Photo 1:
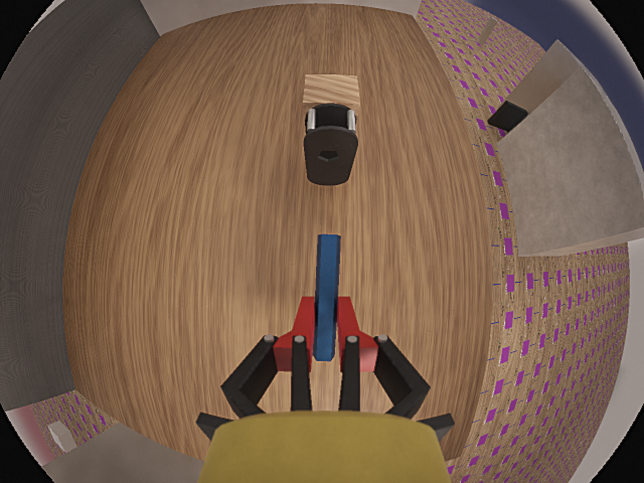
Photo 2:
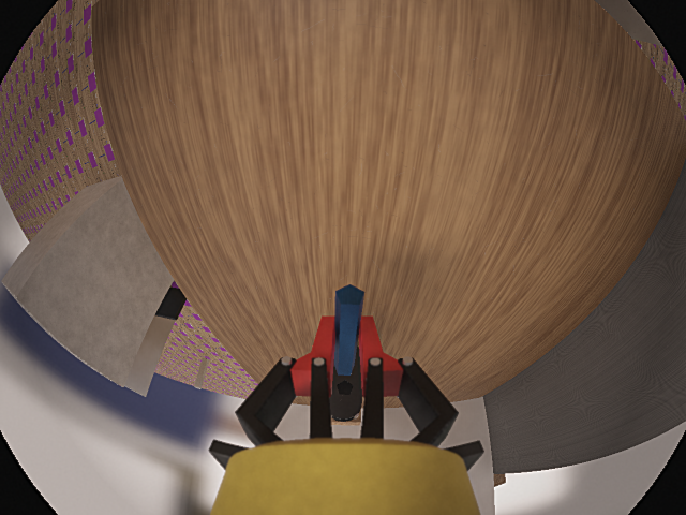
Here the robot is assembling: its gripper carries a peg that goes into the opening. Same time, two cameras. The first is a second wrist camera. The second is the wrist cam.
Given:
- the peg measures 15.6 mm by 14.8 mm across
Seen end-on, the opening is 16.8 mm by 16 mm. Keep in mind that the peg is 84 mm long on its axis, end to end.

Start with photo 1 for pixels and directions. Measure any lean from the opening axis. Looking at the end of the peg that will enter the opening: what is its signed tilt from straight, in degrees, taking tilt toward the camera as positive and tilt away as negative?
6°

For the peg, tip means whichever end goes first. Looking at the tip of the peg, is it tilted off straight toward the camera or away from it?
Toward

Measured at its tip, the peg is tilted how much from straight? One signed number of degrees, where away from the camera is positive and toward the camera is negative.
-6°

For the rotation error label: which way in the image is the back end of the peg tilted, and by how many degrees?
Left, 2°

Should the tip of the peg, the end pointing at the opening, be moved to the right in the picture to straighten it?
No

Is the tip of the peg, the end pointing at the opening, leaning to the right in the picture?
Yes
